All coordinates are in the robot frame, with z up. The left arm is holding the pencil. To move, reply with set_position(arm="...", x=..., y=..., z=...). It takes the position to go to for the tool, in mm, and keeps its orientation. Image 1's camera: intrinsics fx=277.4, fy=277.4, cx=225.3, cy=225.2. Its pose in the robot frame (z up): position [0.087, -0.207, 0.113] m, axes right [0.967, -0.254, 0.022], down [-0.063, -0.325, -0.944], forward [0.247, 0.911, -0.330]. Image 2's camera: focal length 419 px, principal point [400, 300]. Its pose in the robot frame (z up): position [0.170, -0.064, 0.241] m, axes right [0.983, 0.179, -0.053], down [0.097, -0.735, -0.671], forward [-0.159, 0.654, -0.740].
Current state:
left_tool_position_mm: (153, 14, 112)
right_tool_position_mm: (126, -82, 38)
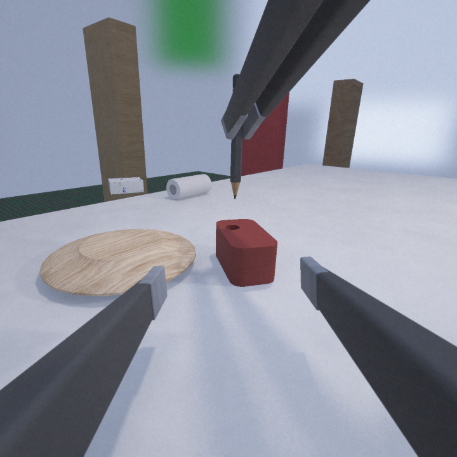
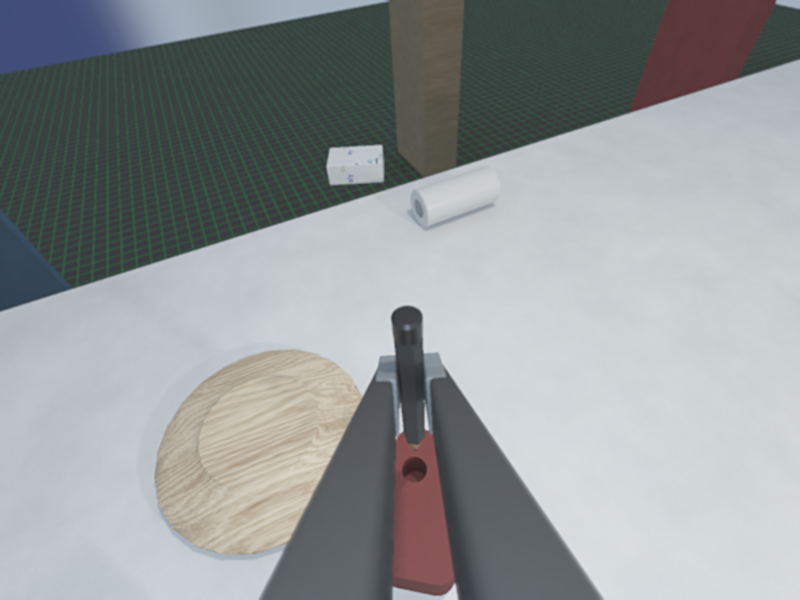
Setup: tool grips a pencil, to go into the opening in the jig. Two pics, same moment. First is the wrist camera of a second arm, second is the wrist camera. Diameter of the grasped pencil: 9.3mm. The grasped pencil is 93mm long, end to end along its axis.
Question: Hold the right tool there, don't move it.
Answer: set_position(arm="right", x=126, y=-82, z=38)
